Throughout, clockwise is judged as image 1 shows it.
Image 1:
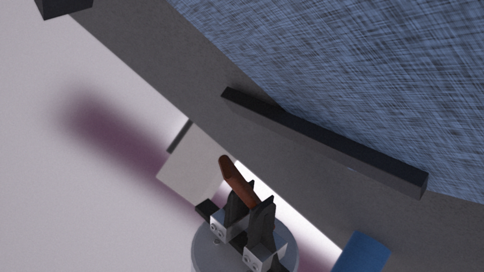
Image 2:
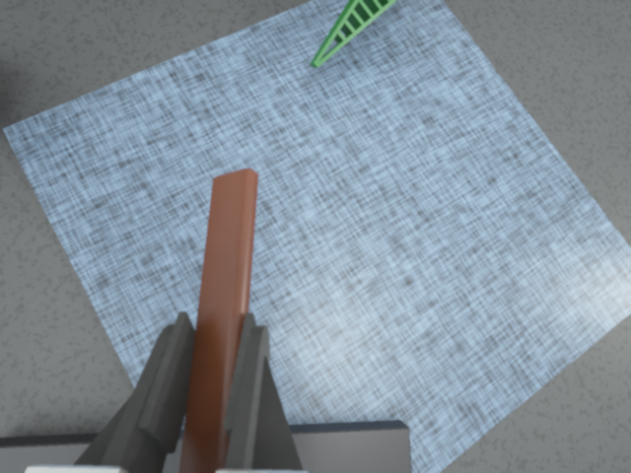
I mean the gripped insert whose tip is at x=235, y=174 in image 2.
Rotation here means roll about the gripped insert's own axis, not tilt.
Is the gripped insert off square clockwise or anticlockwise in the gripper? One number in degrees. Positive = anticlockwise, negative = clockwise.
-28
